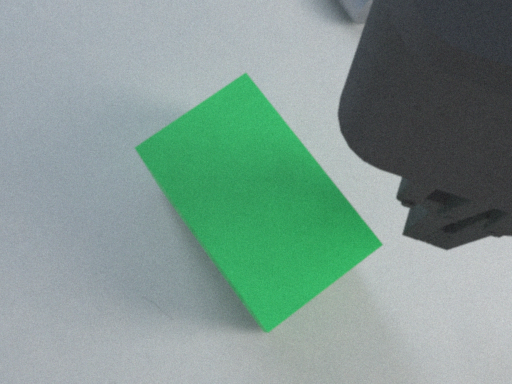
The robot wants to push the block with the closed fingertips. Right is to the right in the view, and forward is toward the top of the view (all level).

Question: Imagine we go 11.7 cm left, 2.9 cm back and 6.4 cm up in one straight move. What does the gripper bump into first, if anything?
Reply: The block
